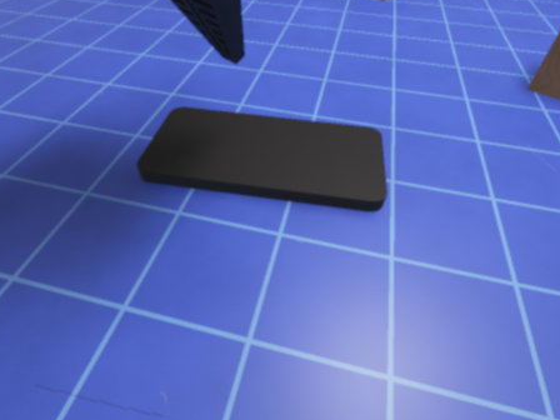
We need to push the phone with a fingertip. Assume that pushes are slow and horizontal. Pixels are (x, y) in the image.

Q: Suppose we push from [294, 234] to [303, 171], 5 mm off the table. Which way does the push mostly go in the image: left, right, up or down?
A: up

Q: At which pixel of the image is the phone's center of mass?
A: [265, 152]

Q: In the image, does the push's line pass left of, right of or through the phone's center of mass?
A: Right of it

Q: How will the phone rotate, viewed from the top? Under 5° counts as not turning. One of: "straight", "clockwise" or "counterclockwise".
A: counterclockwise
